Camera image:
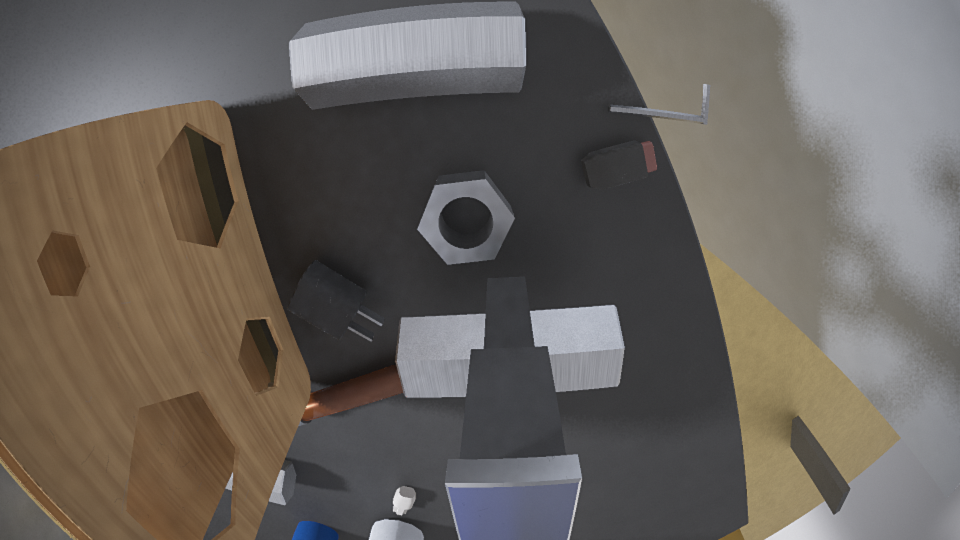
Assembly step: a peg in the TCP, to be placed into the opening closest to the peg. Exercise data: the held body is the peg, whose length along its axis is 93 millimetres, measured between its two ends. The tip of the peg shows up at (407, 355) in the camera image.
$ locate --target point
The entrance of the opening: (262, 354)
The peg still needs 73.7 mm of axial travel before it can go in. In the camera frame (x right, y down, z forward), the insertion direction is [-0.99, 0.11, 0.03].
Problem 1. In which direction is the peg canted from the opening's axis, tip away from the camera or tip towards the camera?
away

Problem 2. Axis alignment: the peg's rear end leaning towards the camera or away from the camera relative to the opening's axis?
towards

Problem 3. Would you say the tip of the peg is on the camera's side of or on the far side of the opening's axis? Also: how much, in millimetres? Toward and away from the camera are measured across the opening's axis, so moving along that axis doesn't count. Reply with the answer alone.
far side, 6.0 mm

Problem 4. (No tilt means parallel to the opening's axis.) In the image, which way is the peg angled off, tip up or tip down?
Tip up
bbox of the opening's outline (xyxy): [240, 318, 281, 392]
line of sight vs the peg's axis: 74.5 degrees
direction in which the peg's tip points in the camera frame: [-1.00, 0.06, 0.07]
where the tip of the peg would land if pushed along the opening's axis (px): (269, 362)
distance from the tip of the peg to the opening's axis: 7.2 mm
